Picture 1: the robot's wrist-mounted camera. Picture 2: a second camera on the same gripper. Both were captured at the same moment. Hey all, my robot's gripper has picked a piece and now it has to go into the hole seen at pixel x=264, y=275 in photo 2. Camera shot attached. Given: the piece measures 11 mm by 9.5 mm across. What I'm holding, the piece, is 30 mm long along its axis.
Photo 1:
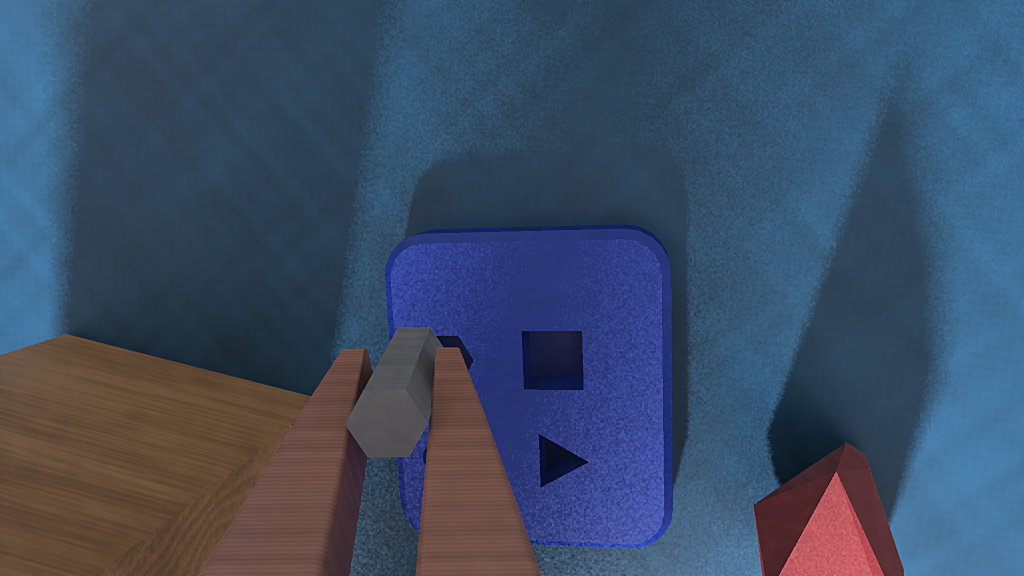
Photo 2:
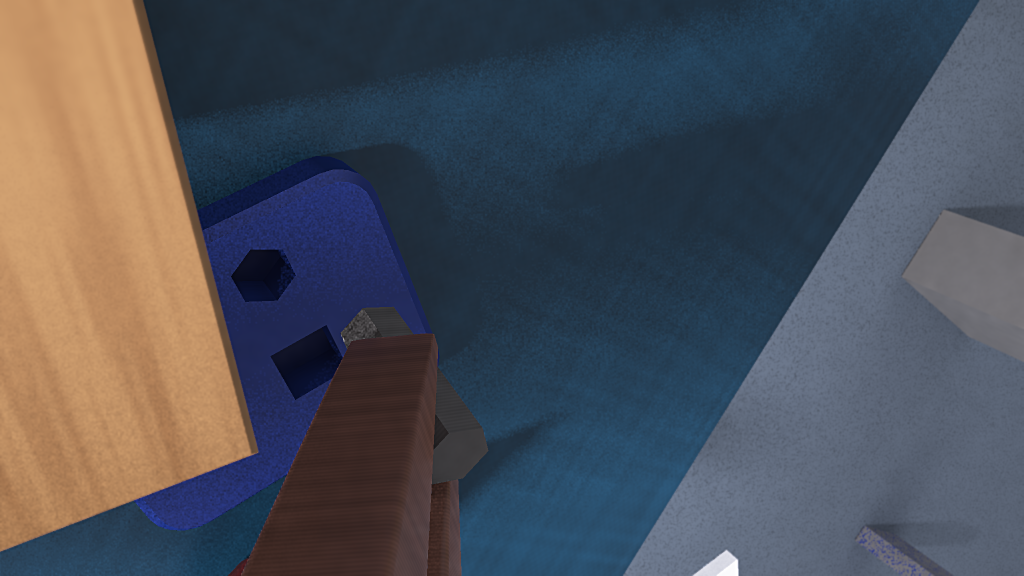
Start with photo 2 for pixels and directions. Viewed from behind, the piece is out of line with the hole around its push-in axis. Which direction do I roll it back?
Counterclockwise
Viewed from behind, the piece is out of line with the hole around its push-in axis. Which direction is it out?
Clockwise
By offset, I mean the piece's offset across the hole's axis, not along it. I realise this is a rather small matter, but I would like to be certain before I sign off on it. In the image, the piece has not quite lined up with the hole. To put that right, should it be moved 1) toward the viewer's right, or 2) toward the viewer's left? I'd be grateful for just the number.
2
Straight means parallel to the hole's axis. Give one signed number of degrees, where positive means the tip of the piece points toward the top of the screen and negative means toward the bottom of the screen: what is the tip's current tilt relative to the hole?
10
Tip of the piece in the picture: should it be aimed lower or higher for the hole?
lower
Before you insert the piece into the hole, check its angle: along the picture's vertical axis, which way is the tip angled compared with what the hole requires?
Up
